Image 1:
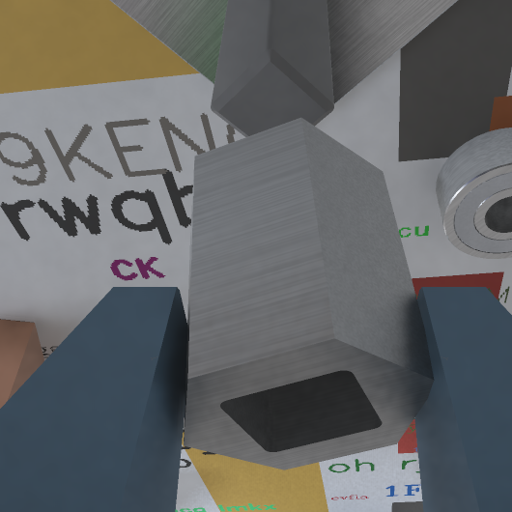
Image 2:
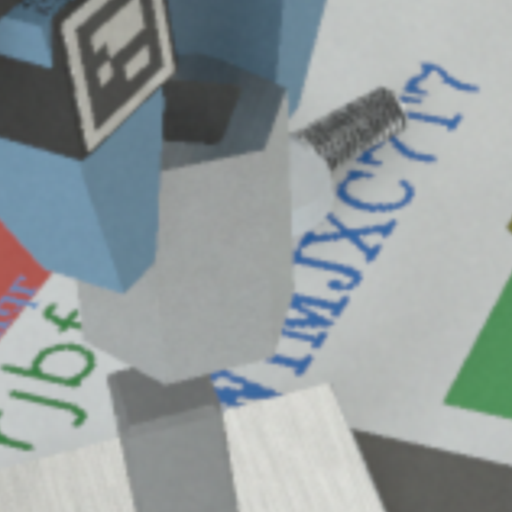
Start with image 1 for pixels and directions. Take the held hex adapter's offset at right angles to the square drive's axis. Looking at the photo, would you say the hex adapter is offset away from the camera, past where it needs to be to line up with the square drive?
Yes
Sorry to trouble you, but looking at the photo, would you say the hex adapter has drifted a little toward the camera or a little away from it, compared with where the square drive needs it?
away
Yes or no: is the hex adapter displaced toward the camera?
No
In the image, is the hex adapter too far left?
No
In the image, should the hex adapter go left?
Yes
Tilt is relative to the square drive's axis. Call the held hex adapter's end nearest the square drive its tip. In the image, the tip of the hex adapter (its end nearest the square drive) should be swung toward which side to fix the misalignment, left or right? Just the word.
right
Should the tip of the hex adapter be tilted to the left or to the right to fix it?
The tip should be tilted to the right.
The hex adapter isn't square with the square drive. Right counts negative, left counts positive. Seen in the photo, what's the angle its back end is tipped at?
-5°
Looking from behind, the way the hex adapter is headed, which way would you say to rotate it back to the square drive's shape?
Counterclockwise.
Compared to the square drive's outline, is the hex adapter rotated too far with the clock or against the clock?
with
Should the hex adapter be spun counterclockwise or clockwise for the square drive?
Counterclockwise
